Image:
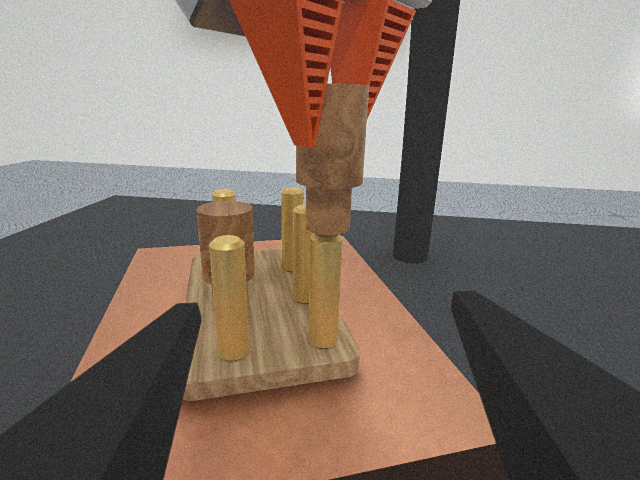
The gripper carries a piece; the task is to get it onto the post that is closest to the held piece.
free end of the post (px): (326,233)
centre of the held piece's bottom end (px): (327,227)
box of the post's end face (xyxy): [314, 229, 338, 237]
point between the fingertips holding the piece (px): (328,142)
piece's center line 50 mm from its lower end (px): (331,116)
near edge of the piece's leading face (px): (327,235)
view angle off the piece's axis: 71°
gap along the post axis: 3.0 mm
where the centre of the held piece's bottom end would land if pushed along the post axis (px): (327,233)
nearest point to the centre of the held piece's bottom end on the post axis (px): (326,227)
